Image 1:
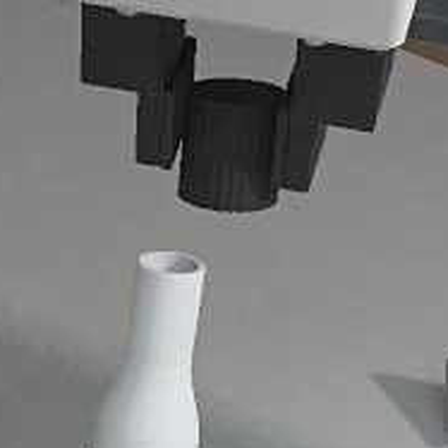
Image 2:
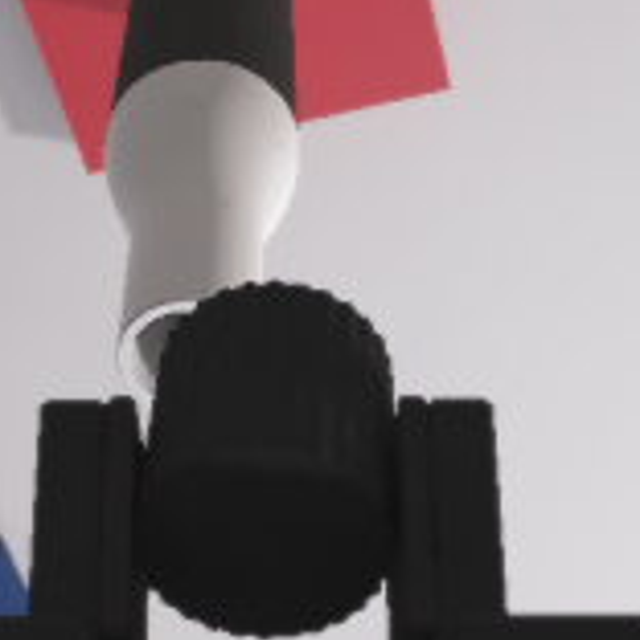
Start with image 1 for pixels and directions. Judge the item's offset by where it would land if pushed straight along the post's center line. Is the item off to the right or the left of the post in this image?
The right
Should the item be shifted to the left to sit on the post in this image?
Yes
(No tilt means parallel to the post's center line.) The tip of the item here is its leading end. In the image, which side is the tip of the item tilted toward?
Right
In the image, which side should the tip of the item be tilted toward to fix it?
Left
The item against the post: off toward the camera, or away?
away
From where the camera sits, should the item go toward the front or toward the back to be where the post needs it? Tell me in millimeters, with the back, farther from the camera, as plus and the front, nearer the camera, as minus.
-6.5 mm
